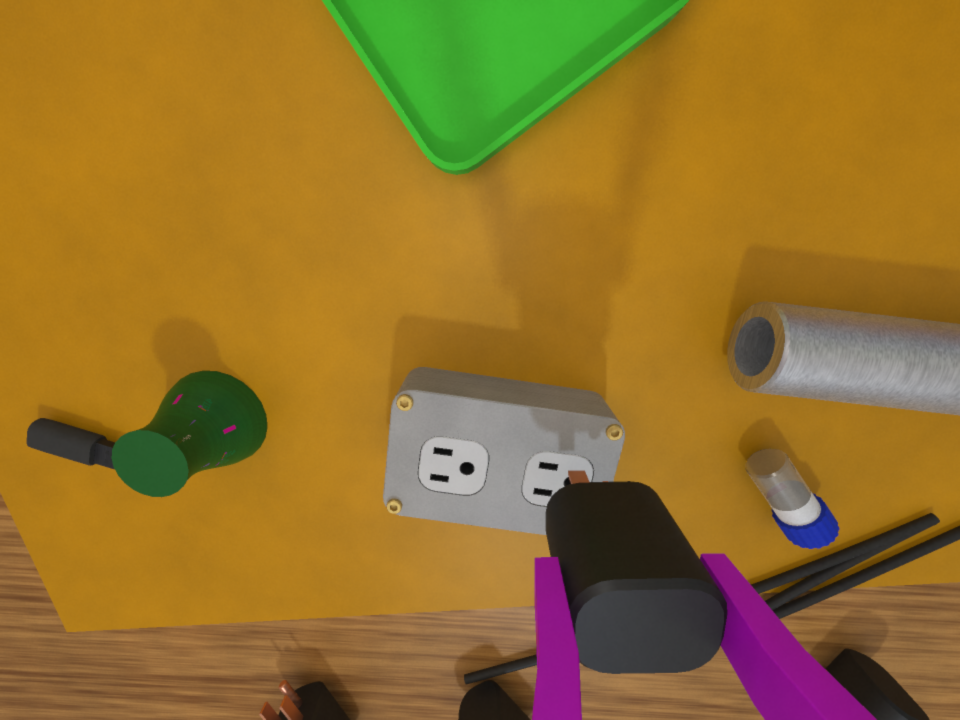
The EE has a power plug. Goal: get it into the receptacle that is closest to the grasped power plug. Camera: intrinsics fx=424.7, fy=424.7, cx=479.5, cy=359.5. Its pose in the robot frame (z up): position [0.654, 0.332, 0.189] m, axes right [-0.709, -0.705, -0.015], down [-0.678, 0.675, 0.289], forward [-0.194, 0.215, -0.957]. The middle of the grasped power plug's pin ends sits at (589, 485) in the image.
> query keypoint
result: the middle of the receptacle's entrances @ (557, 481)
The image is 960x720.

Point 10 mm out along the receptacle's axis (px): (561, 494)
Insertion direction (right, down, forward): [0.02, -0.29, 0.96]
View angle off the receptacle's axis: 34°
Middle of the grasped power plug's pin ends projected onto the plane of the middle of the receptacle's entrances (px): (580, 463)
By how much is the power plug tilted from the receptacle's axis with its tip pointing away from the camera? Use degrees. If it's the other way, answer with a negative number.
0
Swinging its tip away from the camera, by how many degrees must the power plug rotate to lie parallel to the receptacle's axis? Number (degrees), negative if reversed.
0
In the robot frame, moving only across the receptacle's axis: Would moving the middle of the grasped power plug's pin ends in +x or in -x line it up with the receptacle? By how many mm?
0 mm
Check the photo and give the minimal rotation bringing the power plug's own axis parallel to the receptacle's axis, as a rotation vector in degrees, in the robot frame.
[0, 0, 0]
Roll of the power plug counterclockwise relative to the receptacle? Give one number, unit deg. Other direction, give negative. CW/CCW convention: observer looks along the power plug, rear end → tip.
11
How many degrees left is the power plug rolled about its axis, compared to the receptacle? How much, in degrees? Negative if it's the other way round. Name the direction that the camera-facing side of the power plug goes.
11
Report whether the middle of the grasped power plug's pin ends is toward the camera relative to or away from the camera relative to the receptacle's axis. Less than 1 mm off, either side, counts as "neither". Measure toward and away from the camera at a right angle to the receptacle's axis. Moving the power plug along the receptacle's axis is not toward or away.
Toward
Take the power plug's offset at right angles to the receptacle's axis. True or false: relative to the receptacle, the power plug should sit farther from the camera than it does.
True
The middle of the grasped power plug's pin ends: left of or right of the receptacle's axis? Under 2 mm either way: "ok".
Right
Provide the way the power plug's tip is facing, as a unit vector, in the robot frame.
[0.00, 0.00, -1.00]
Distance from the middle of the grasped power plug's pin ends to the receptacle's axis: 12 mm
